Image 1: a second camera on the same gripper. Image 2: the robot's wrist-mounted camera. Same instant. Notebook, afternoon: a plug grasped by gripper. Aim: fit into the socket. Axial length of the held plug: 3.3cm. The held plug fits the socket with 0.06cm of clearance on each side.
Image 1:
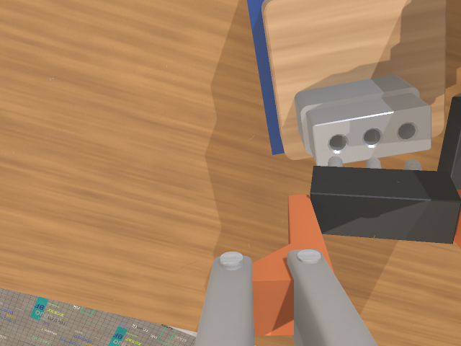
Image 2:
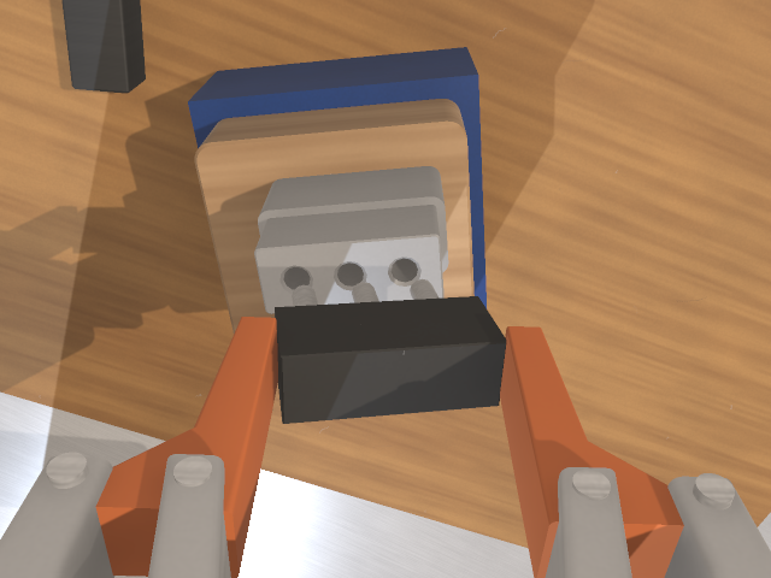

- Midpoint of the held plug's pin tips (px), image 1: [373, 164]
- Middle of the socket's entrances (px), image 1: [372, 137]
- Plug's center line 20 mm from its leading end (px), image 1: [377, 194]
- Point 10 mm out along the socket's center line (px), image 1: [380, 148]
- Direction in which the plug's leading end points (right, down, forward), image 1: [0.21, -0.45, 0.87]
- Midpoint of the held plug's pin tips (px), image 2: [363, 292]
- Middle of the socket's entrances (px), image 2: [350, 276]
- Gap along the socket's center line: 13.9 mm
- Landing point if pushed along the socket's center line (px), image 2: [365, 261]
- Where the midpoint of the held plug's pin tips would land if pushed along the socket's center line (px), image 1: [362, 148]
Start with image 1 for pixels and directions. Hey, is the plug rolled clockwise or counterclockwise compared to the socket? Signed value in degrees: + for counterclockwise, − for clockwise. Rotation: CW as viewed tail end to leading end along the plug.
-8
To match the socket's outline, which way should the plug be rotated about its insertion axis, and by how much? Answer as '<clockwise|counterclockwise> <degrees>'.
counterclockwise 8
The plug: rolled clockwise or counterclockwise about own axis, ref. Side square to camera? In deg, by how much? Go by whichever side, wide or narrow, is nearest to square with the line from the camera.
12° clockwise
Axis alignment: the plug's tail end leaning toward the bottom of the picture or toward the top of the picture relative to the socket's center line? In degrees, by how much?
3° down
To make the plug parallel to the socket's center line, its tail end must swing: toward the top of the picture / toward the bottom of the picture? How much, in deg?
3° up
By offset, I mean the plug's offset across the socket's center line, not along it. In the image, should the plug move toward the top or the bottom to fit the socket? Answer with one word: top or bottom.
top
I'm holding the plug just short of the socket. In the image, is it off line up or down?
down
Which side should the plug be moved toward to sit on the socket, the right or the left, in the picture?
right
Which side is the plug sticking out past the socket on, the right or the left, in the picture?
left
